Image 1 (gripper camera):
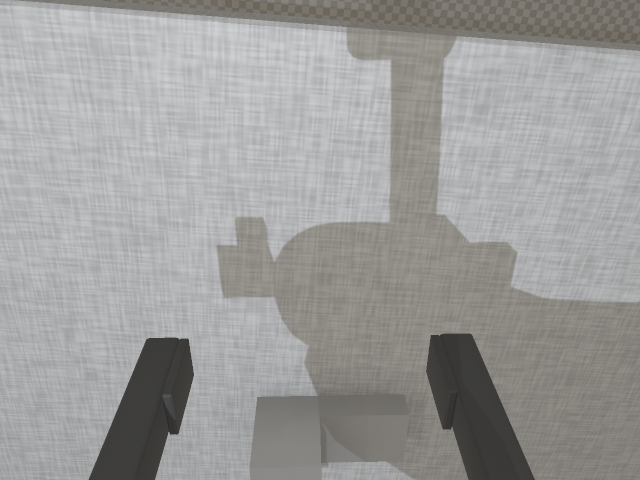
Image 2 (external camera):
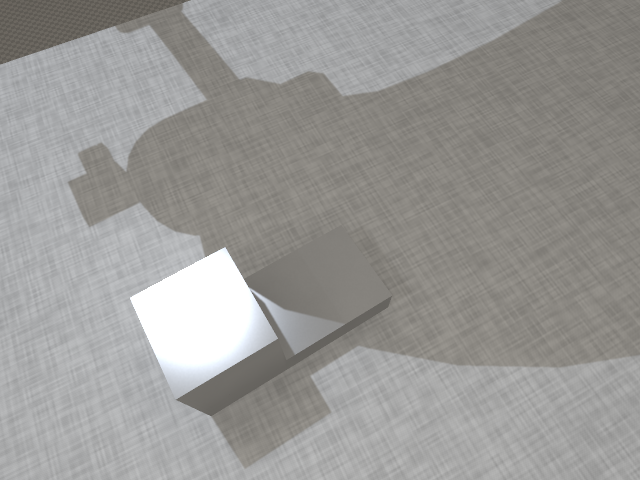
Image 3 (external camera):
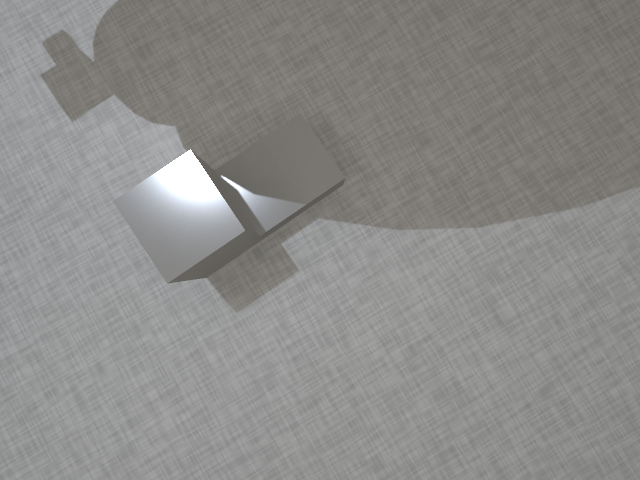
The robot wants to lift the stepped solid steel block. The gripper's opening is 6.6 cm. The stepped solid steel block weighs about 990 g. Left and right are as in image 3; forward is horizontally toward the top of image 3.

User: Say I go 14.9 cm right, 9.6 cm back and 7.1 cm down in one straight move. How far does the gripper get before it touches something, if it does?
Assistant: All the way
